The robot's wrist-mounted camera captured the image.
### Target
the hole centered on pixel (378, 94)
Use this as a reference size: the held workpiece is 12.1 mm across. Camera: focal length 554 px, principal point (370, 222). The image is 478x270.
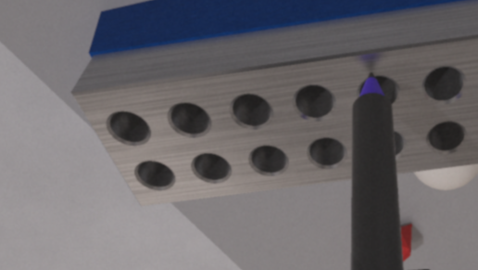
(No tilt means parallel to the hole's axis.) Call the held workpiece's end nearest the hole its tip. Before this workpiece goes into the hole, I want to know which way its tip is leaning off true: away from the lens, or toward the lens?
Toward the lens
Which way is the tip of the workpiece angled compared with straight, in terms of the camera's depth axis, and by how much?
Toward the camera, 3°
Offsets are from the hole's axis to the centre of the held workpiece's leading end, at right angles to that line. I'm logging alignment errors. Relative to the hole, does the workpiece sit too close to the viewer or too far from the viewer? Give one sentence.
It sits too close to the viewer.
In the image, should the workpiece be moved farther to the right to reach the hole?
Yes
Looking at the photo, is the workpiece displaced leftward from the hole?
Yes
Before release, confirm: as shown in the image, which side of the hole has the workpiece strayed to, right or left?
Left
